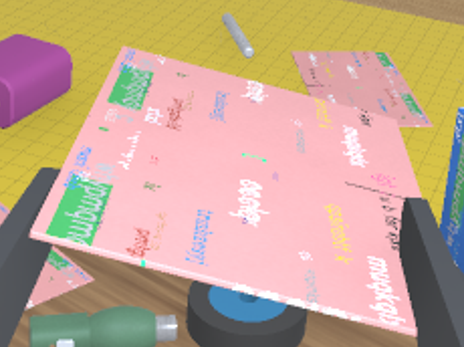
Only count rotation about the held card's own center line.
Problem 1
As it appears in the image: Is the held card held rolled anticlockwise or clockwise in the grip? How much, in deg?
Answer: Clockwise, 11°
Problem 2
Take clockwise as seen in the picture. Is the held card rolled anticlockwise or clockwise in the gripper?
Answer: Clockwise
